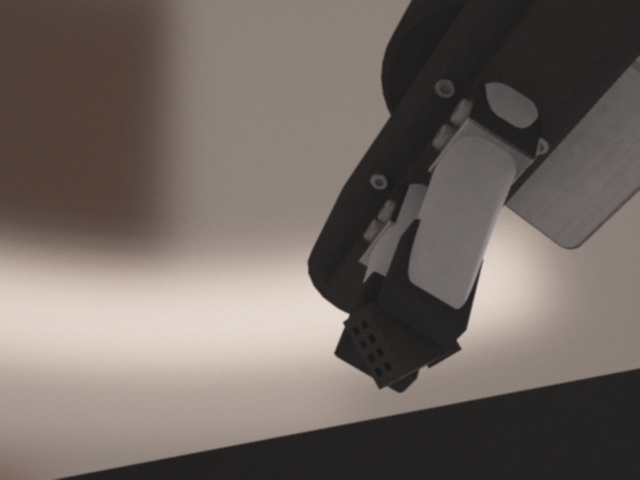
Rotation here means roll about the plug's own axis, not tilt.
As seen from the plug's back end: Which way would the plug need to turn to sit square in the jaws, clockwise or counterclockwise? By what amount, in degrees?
clockwise, 10°
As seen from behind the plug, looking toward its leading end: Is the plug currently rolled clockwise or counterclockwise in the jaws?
counterclockwise
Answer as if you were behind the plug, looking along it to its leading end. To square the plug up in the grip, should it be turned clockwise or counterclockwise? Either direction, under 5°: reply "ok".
clockwise
